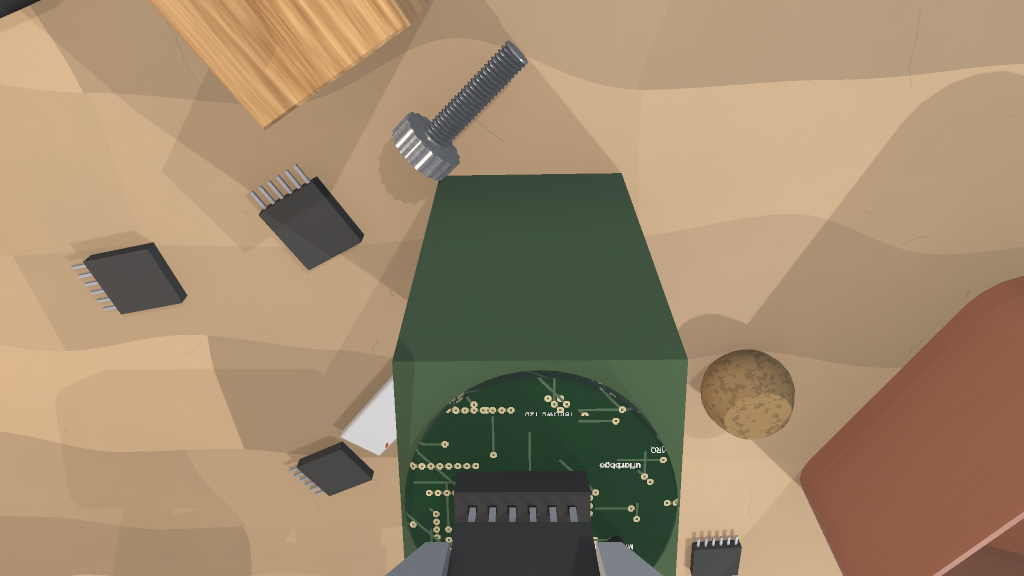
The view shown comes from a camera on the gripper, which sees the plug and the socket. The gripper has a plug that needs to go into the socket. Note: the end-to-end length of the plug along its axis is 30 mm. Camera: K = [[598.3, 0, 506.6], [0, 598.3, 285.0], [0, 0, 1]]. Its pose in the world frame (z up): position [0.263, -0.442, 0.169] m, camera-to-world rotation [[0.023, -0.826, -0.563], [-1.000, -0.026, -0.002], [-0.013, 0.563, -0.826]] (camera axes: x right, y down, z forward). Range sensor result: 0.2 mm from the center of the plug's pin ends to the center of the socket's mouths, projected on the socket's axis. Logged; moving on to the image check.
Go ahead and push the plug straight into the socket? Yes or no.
Yes. It's lined up and straight, so guide it straight in.
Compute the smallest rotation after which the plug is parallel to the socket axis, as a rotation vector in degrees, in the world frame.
[0, 0, 0]
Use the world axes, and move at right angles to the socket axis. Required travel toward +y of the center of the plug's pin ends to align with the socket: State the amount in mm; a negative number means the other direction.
0.1
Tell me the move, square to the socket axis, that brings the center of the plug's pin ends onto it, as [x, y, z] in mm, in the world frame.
[-0.1, 0.1, 0.0]
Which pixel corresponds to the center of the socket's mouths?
(522, 510)
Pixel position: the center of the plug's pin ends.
(522, 509)
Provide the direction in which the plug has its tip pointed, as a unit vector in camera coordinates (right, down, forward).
[0.02, -0.23, 0.97]
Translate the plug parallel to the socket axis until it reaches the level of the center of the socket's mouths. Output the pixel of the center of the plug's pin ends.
(522, 509)
